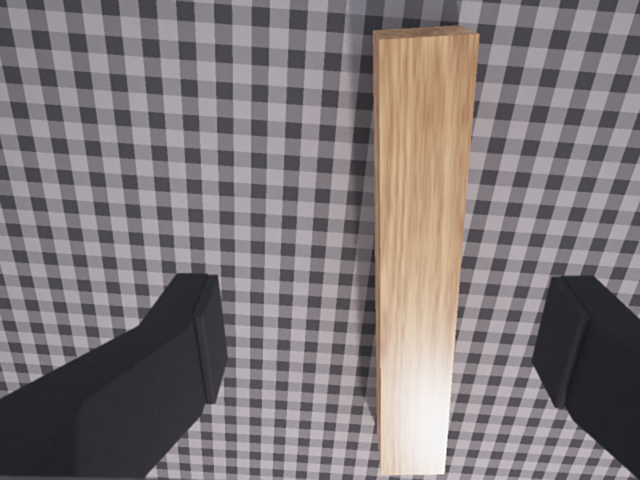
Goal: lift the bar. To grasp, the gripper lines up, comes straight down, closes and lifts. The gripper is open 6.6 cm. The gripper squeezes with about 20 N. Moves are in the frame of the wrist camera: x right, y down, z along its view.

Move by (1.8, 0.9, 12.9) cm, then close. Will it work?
Yes

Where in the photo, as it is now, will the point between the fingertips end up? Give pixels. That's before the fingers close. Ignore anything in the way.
(386, 294)

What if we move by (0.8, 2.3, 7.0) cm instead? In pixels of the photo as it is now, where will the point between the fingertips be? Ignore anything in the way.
(378, 355)

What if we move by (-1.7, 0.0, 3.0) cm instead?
(303, 301)
